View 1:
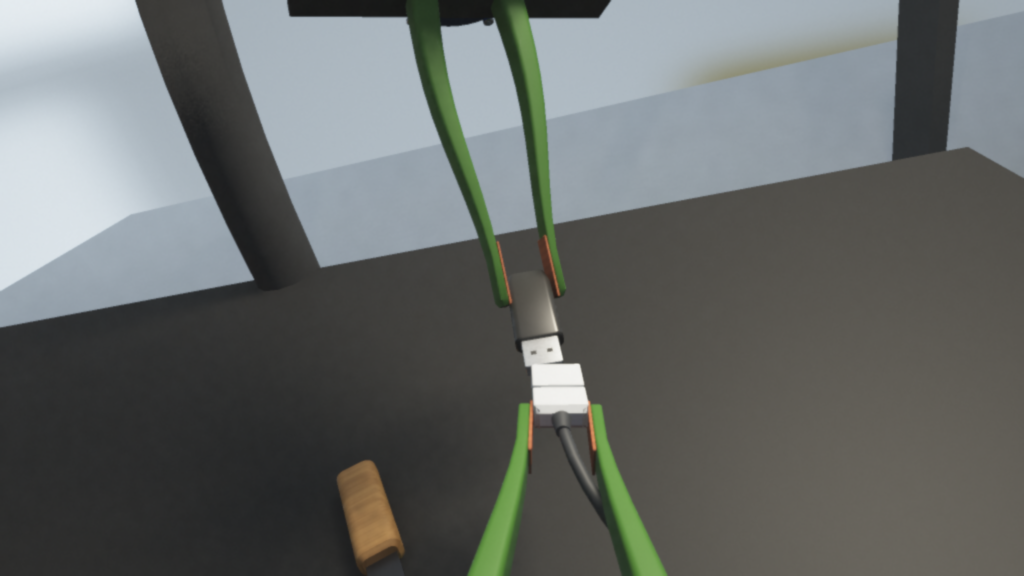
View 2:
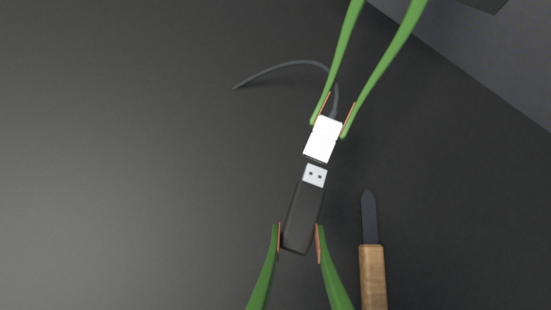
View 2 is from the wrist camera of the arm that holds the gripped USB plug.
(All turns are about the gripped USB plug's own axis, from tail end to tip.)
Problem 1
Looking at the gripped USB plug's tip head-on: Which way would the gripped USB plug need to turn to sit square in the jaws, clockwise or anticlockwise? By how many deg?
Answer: clockwise, 13°
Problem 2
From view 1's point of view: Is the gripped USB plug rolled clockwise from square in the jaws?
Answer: no
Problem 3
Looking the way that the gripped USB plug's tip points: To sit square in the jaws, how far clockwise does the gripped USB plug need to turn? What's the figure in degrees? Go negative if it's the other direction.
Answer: -13
